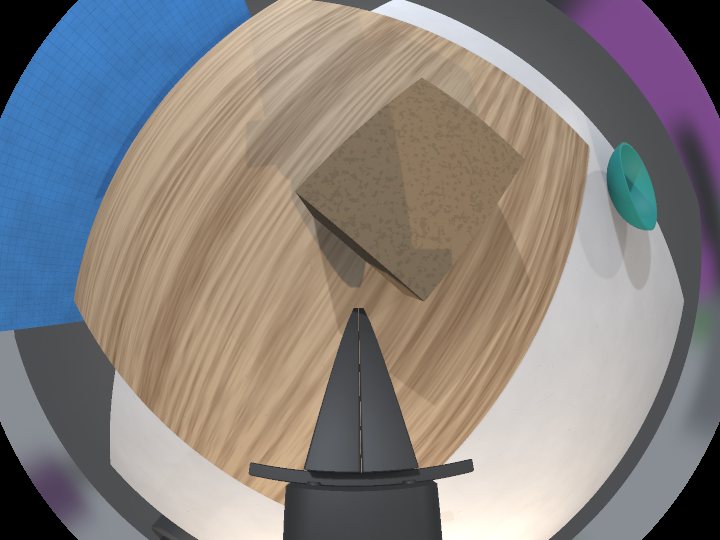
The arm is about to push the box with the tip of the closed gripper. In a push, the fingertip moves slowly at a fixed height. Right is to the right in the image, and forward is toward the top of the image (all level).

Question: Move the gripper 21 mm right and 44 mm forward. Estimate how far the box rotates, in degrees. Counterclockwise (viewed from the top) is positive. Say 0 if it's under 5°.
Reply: 0
